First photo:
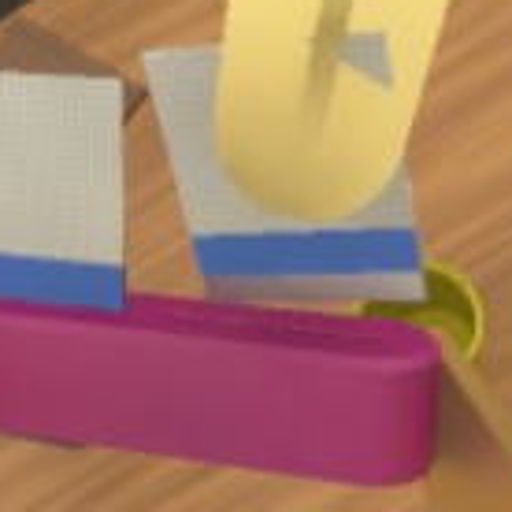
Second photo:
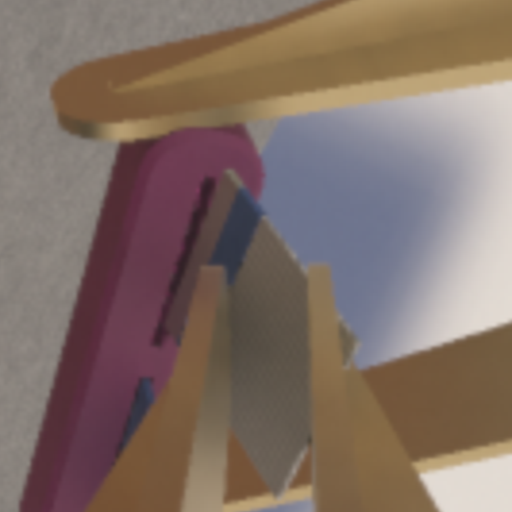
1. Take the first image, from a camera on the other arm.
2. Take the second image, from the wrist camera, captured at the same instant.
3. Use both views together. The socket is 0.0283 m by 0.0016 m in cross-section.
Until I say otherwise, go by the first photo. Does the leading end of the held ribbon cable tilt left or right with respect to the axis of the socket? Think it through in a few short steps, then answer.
Leading end at (314, 299)
10 mm back along its center line: (299, 229)
If it were straight, that would be at (317, 220)
The difference has a component of 17.2 px left
At about 8.33 px/mm, that's 17.2 / 8.33 = 2.1 mm
Its rear end leans asin(2.1 / 10) = 12° that way, so its leading end points right
Final answer: right
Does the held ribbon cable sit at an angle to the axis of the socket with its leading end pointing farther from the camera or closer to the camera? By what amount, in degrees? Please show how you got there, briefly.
If it were straight, the held ribbon cable would be seen about 73° from end-on
It's seen about 58° from end-on
Its rear end leans 73 - 58 = 15° closer to the camera, so its leading end points farther from the camera
Final answer: farther, 15 degrees
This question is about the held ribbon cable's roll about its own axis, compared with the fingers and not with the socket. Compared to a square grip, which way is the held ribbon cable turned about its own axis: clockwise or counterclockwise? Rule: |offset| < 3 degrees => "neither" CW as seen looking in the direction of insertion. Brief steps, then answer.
Across its leading end, its midline runs from (210, 301) to (425, 297)
Square in the fingers, that would run from (205, 326) to (423, 272)
So it's rolled about 24° clockwise
Final answer: clockwise
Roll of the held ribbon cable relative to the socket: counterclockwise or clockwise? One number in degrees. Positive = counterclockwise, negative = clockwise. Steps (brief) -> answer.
Across its leading end, its midline runs from (210, 301) to (425, 297)
Matched to the socket, that would run from (210, 300) to (425, 298)
So it's rolled about 1° counterclockwise
Final answer: 1
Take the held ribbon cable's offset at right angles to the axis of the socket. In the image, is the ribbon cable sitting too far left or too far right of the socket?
Right
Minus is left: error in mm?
4.9 mm
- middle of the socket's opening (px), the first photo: (274, 327)
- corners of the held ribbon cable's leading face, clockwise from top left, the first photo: (211, 298), (426, 294), (425, 300), (209, 303)
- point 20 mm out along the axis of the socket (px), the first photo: (277, 169)
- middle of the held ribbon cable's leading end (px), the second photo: (196, 250)
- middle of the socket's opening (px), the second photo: (182, 265)
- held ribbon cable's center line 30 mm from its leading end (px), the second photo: (302, 404)
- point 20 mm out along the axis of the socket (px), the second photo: (208, 347)
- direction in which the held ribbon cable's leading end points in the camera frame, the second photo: [-0.52, -0.65, 0.55]
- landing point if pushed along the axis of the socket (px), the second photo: (191, 234)
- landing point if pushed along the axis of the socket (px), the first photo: (313, 331)
